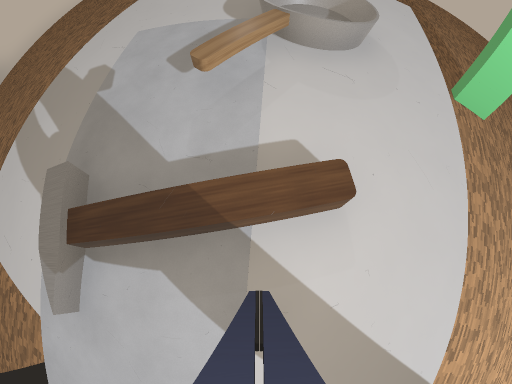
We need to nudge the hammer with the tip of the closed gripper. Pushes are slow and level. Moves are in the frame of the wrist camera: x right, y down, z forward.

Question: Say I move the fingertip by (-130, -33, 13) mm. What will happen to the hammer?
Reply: It slides, and turns counterclockwise by about 15° (seen from above).

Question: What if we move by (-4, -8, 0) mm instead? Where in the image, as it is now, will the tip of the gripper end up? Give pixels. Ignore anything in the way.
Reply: (251, 283)
